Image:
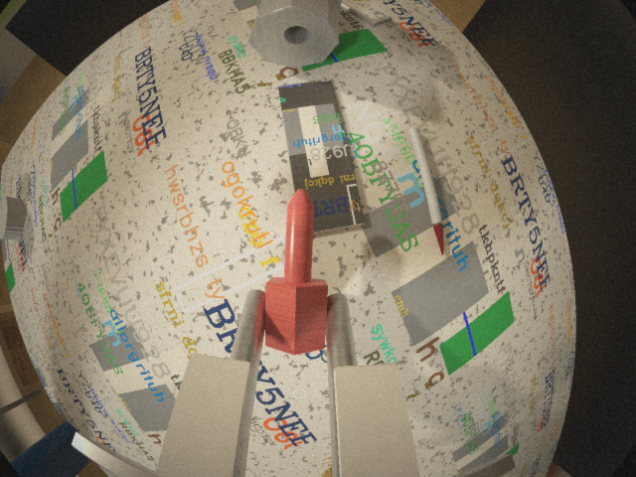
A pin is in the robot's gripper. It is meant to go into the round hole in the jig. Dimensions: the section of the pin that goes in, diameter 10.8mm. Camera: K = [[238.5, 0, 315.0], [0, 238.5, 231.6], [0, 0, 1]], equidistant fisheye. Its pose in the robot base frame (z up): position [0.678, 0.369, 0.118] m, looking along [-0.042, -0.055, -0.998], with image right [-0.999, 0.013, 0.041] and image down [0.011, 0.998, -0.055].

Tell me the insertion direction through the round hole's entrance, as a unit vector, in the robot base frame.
[-0.06, -1.00, 0.00]
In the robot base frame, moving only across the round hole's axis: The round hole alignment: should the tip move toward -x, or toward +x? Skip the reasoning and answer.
+x
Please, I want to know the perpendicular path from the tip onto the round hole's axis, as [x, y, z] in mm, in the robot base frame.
[8.0, -0.5, 5.9]
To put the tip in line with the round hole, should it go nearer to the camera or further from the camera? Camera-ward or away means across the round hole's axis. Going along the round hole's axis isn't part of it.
nearer
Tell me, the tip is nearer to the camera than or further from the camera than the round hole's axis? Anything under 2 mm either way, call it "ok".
further
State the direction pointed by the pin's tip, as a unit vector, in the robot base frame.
[-0.06, -1.00, 0.00]
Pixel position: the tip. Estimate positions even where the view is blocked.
(301, 190)
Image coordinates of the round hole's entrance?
(296, 35)
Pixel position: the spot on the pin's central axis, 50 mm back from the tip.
(296, 314)
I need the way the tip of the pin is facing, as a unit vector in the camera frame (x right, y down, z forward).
[0.04, -1.00, 0.06]
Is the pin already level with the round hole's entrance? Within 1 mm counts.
no
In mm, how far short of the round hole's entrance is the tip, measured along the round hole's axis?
84.2 mm
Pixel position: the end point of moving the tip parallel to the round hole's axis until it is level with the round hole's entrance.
(312, 43)
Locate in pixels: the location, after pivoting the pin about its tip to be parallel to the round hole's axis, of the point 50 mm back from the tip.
(296, 314)
